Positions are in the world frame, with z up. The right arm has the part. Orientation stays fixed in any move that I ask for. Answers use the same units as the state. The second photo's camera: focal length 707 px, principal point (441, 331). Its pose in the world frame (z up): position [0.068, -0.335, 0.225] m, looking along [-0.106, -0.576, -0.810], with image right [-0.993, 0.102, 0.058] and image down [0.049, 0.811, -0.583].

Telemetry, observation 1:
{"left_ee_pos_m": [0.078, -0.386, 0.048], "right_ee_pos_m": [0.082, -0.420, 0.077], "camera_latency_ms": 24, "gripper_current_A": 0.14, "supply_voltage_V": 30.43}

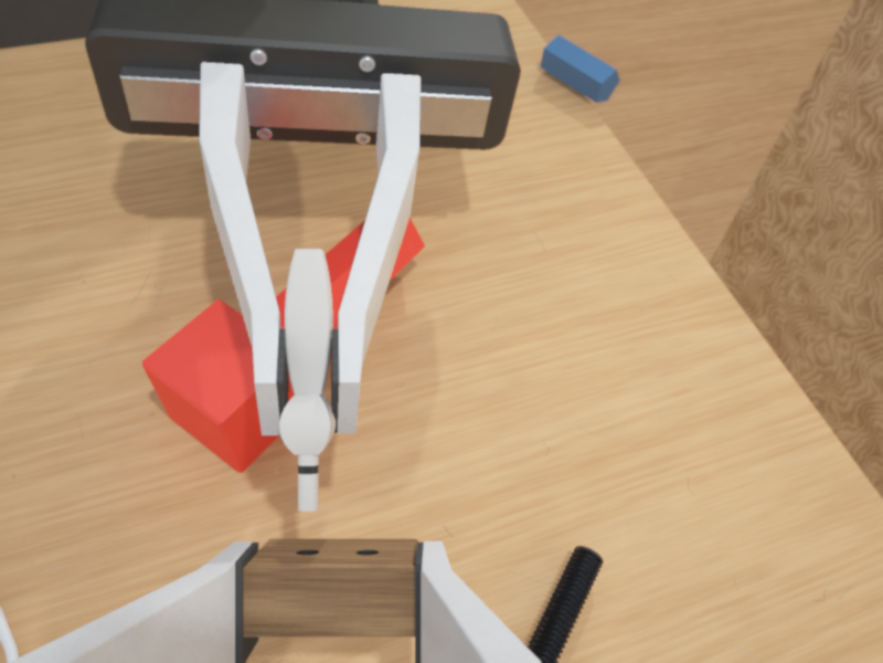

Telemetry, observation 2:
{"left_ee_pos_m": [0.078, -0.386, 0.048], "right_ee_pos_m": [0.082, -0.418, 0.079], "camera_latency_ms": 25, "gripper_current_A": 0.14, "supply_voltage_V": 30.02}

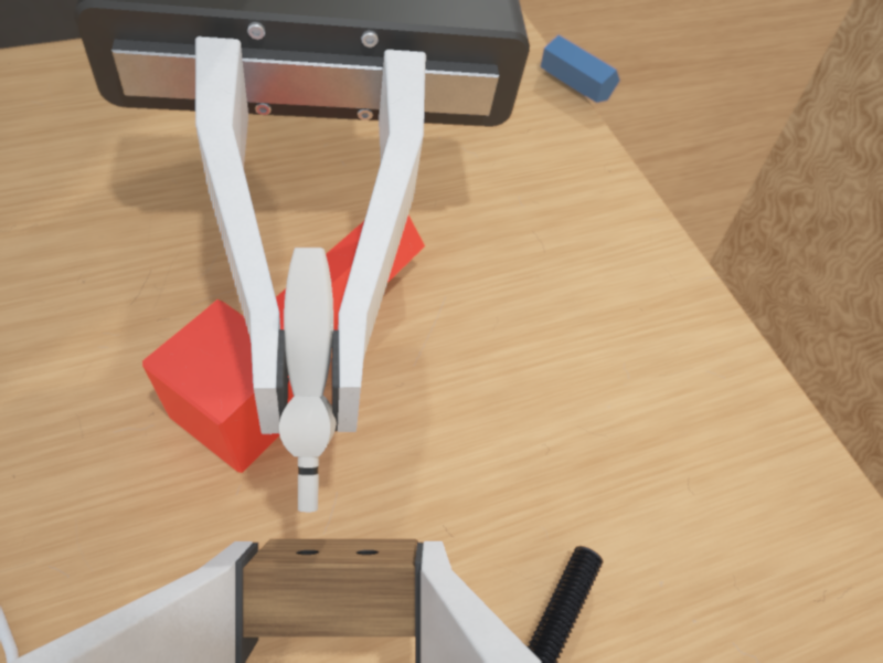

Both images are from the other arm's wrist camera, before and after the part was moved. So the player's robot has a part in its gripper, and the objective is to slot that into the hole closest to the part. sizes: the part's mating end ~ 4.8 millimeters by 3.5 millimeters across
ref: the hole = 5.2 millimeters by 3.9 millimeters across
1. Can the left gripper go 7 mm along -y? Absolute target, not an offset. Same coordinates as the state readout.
[0.078, -0.393, 0.048]
